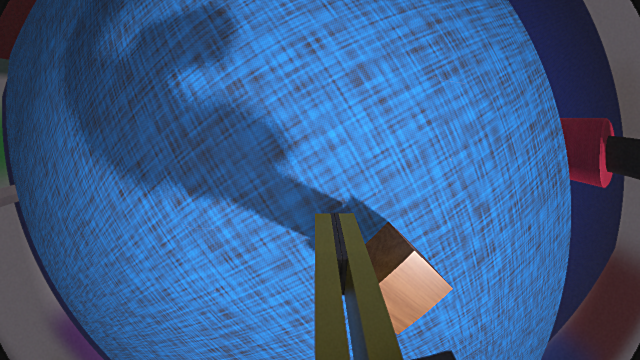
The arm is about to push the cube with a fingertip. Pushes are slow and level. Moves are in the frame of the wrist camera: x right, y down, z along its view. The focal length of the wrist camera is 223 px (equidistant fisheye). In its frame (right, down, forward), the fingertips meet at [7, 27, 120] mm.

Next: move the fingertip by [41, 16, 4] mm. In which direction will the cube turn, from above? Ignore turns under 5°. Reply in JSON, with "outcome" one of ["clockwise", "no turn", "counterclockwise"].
{"outcome": "clockwise"}

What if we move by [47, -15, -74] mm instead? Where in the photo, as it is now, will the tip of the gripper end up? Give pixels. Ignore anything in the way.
[514, 221]
